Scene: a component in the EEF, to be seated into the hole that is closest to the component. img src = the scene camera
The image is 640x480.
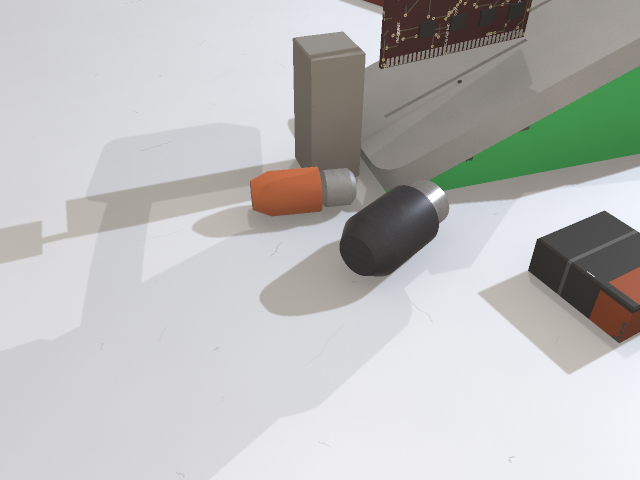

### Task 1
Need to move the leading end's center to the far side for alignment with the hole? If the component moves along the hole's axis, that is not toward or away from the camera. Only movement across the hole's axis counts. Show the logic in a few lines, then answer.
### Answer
Leading end at (454, 51), hole at (455, 78)
Gap along the axis ≈ 16.7 mm
Pushed straight in, it lands at (462, 85)
Its miss has a component of 8.6 px to the near side
Scale that way ≈ 1.33 px/mm
Offset = 8.6 / 1.33 = 6.5 mm
So: yes

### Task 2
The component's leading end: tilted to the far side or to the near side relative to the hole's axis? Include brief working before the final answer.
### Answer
Leading end at (454, 51)
10 mm back along its center line: (457, 28)
If it were straight, that would be at (448, 30)
The difference has a component of 0.8 px to the far side
At about 1.29 px/mm, that's 0.8 / 1.29 = 0.6 mm
Its tail end leans asin(0.6 / 10) = 3° that way, so its leading end points to the near side
So: near side

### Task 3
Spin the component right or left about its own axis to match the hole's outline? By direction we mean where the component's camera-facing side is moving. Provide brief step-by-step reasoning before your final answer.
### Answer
Across its leading end, its midline runs from (382, 68) to (519, 37)
Matched to the hole, that would run from (379, 64) to (524, 40)
So it's rolled about 6° right
So: left

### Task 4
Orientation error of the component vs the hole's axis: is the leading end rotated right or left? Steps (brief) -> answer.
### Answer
Leading end at (454, 51)
10 mm back along its center line: (457, 28)
If it were straight, that would be at (448, 30)
The difference has a component of 9.6 px right
At about 2.63 px/mm, that's 9.6 / 2.63 = 3.7 mm
Its tail end leans asin(3.7 / 10) = 22° that way, so its leading end points left
So: left
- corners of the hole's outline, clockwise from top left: (385, 114), (523, 39), (526, 41), (387, 117)
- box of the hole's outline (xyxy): [385, 39, 526, 117]
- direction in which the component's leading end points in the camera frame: [0.00, 0.74, 0.68]
